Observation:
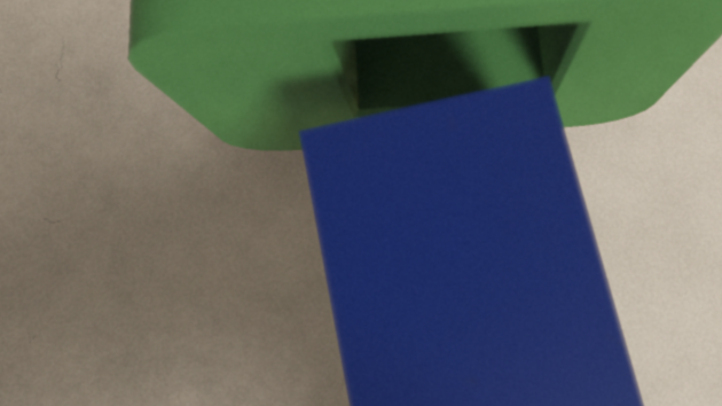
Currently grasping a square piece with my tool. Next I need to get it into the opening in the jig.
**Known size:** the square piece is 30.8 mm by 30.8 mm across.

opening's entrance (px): [455, 76]
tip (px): [428, 134]
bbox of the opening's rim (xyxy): [329, 24, 582, 115]
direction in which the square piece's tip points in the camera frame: [-0.24, -0.94, 0.26]
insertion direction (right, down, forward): [-0.10, -0.96, 0.28]
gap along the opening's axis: 8.4 mm
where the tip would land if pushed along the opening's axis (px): [423, 78]

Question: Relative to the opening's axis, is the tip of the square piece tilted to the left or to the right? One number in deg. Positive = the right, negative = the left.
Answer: -8.2

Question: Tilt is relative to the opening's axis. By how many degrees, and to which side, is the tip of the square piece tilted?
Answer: 8.2° to the left

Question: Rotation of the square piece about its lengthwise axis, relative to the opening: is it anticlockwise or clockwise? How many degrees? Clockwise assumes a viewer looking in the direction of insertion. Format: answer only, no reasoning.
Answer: 0.3 deg clockwise

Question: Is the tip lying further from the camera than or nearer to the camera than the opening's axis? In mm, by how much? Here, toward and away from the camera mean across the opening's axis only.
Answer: 0.4 mm nearer

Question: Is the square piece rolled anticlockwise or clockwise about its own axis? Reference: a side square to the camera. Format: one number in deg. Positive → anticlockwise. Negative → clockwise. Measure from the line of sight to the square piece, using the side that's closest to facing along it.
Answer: -2.5

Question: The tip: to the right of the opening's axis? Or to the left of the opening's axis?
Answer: left

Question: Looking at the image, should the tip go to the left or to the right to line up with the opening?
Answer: right
